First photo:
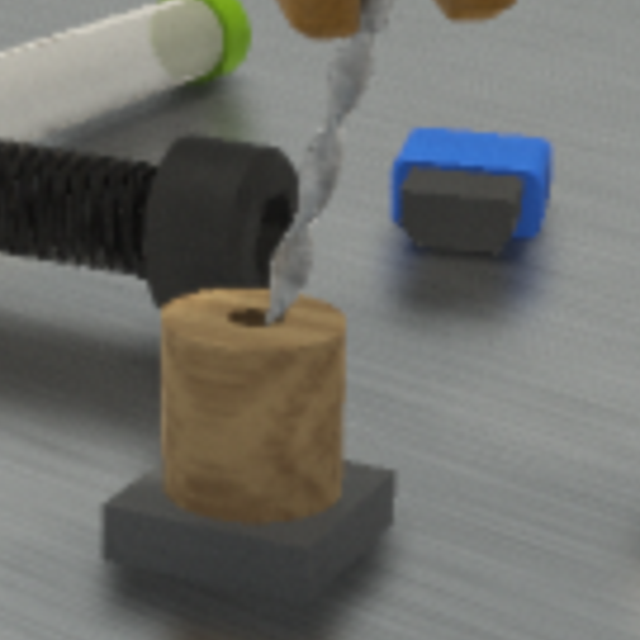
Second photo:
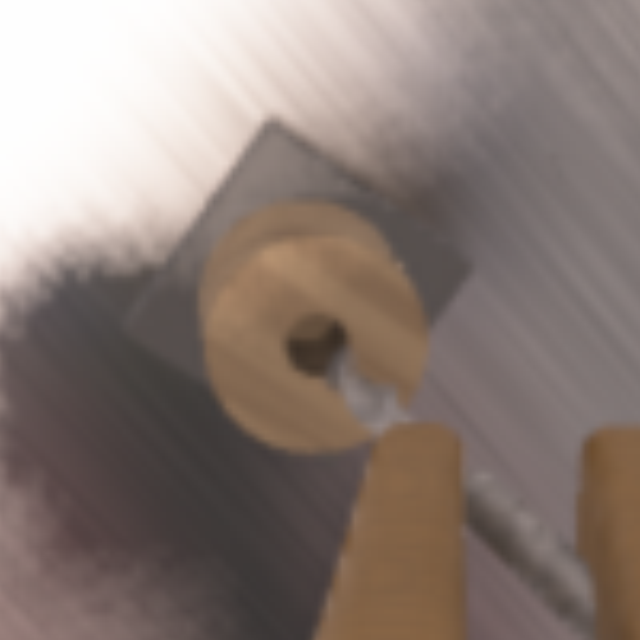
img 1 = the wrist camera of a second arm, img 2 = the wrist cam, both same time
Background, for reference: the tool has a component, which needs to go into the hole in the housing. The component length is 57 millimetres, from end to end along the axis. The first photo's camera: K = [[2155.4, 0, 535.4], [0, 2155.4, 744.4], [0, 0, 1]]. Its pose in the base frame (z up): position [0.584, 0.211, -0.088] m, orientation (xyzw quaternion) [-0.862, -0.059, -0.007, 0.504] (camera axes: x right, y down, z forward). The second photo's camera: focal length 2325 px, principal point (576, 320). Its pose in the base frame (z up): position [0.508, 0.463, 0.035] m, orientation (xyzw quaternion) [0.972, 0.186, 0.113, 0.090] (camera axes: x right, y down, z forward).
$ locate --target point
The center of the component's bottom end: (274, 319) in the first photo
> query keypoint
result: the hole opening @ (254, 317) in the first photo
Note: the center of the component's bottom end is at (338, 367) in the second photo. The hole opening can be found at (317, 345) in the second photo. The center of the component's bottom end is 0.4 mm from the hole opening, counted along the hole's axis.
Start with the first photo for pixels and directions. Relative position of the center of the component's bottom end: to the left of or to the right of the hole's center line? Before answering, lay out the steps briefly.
Leading end at (274, 319), hole at (254, 317)
Gap along the axis ≈ 0.4 mm
Pushed straight in, it lands at (274, 323)
Its miss has a component of 20.4 px to the right
Scale that way ≈ 9.69 px/mm
Offset = 20.4 / 9.69 = 2.1 mm
=> Right
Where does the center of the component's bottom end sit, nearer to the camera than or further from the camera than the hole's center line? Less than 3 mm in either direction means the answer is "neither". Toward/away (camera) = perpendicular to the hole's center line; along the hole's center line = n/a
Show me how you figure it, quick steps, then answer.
The first photo: leading end at (274, 319), hole at (254, 317)
The second photo: leading end at (338, 367), hole at (317, 345)
Let g be the gap along the axis, d the offset away from the first photo's camera, and s the offset to the right in the first photo
s ≈ 2.1 mm
In the first photo it looks -0.1 mm out along the axis: 0.95 g + 0.32 d = -0.1
In the second photo it looks 2.3 mm out along the axis: 0.24 g - 0.85 d + 0.46 s = 2.3
Solving: g = 0.4 mm, d = -1.5 mm
=> neither
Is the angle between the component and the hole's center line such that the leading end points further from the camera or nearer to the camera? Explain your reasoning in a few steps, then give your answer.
If it were straight, the component would be seen about 71° from end-on
It's seen about 69° from end-on
Its back end leans 71 - 69 = 2° nearer to the camera, so its leading end points further from the camera
=> Further
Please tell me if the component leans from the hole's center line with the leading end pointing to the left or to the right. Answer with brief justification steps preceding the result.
Leading end at (274, 319)
30 mm back along its center line: (359, 39)
If it were straight, that would be at (278, 20)
The difference has a component of 80.9 px to the right
At about 10.38 px/mm, that's 80.9 / 10.38 = 7.8 mm
Its back end leans asin(7.8 / 30) = 15° that way, so its leading end points to the left
=> Left
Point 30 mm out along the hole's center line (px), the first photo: (256, 20)
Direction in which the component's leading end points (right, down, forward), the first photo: [-0.33, 0.81, 0.49]
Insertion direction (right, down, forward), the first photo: [-0.07, 0.87, 0.49]
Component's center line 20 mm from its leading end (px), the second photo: (422, 446)
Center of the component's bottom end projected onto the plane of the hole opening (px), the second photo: (338, 365)
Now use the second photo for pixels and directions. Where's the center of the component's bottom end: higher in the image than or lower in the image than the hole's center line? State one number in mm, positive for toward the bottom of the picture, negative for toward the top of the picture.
+1.9
